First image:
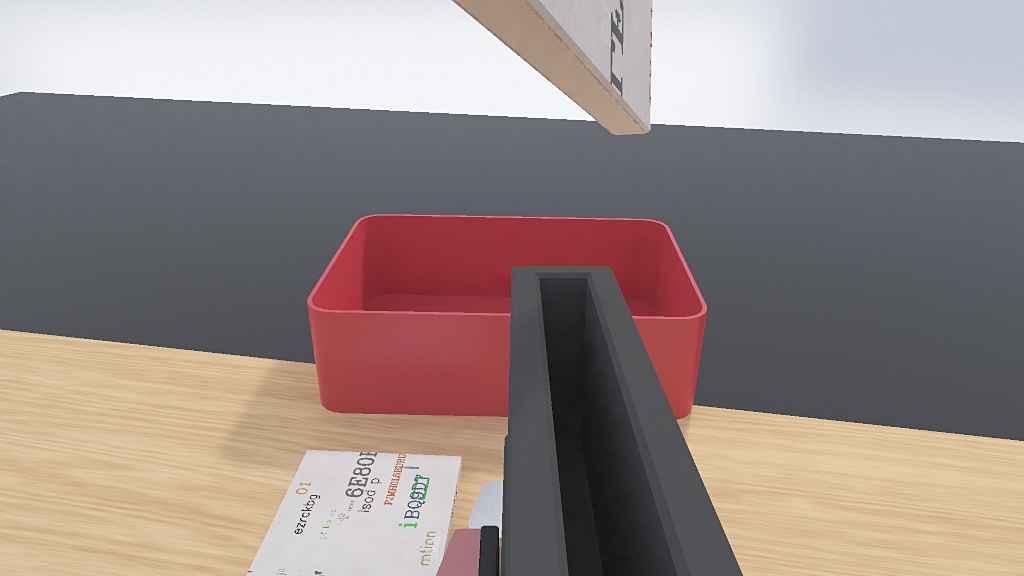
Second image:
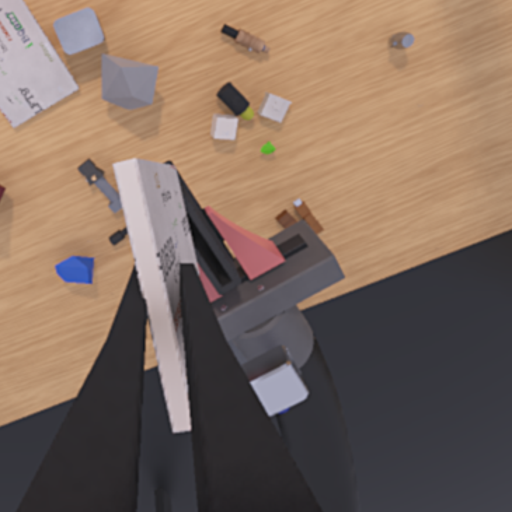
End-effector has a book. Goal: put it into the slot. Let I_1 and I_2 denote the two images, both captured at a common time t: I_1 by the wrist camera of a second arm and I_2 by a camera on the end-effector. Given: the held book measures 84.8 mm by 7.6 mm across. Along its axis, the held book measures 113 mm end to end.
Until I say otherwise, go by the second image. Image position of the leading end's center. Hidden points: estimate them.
(184, 237)
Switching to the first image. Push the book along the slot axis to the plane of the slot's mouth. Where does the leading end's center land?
(570, 323)
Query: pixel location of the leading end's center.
(576, 83)
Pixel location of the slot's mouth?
(584, 379)
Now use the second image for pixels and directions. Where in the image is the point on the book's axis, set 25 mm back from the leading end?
(180, 244)
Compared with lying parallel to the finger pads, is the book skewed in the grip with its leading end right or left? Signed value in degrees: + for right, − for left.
9
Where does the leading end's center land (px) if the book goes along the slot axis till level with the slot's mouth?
(181, 216)
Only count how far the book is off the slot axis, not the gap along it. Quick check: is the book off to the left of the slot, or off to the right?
It's off to the left.
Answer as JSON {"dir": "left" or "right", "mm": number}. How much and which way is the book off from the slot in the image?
{"dir": "left", "mm": 7.2}
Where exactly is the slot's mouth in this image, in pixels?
(196, 238)
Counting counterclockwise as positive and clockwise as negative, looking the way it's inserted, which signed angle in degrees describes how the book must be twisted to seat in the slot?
19°
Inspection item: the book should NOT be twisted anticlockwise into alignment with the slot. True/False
False
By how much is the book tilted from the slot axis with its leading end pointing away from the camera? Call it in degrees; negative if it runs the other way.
15
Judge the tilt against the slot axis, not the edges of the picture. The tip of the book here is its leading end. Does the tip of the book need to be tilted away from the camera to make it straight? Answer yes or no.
no
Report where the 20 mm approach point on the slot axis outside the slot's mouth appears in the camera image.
(199, 250)
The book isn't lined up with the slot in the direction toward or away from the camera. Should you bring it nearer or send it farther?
Farther
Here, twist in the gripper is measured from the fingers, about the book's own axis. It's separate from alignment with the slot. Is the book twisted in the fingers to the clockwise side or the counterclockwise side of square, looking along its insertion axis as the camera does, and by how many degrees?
the counterclockwise side, 14 degrees
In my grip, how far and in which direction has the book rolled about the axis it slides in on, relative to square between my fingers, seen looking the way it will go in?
14° counterclockwise
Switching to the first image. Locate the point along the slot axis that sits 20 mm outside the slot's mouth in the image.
(590, 222)
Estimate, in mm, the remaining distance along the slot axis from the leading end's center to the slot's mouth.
34.5 mm
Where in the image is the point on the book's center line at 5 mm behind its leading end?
(577, 45)
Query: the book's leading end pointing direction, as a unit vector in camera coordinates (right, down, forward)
[-0.01, 1.00, 0.05]
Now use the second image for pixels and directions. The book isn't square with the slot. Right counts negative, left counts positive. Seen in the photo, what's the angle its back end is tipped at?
5°
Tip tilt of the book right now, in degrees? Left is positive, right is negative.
-5°
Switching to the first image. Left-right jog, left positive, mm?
-2.2 mm
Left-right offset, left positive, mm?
2.2 mm
